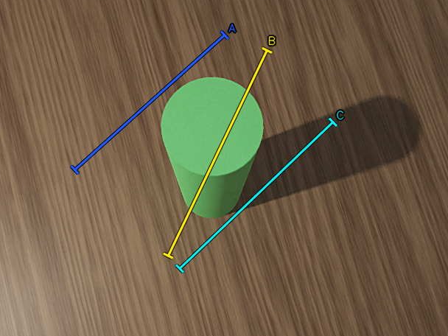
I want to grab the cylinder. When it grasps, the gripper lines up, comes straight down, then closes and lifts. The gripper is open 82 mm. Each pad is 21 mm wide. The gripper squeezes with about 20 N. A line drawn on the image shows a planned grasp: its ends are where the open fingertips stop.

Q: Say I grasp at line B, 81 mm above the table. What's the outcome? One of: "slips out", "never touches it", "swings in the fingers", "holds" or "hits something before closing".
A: holds
